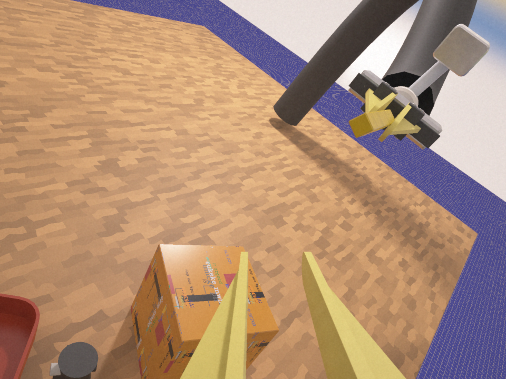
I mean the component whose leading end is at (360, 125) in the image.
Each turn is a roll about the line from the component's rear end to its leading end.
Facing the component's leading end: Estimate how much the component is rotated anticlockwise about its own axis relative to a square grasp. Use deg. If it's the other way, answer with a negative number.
-24.7

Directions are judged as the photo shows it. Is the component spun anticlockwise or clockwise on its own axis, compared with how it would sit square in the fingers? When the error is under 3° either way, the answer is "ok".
clockwise
